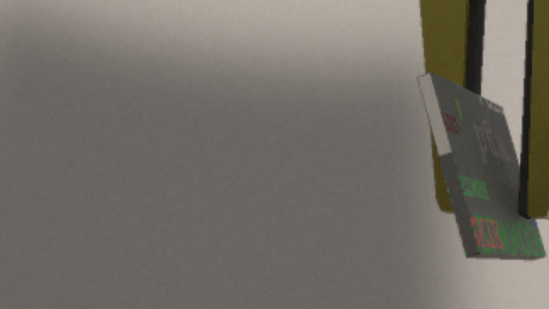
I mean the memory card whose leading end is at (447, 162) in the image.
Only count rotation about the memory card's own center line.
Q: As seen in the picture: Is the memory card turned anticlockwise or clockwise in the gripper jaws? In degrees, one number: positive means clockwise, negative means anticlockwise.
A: -19
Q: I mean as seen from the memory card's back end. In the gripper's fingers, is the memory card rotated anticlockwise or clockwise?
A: clockwise
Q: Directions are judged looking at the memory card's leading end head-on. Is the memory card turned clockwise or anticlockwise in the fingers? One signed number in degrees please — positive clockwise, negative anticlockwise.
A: -19
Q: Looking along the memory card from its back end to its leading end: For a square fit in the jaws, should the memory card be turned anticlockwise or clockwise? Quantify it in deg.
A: anticlockwise, 19°
